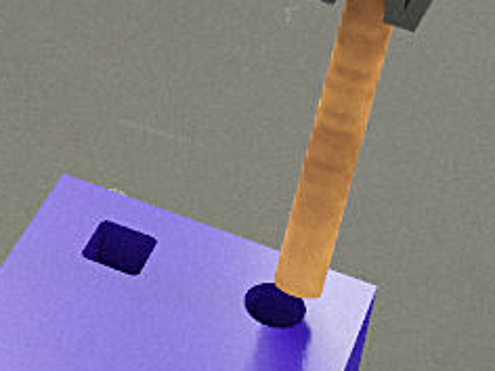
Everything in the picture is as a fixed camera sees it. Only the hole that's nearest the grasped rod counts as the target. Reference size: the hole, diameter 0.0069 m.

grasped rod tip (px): (297,286)
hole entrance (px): (274,305)
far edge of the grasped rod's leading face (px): (298,276)
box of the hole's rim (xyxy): [244, 283, 305, 328]
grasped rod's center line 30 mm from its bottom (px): (363,36)
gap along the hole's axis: 3.5 mm
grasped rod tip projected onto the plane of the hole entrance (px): (293,308)

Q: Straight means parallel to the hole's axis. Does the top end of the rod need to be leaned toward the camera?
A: Yes

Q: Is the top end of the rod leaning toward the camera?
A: No

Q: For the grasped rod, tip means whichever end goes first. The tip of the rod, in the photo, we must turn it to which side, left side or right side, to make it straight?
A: right
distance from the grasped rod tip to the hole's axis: 2.1 mm
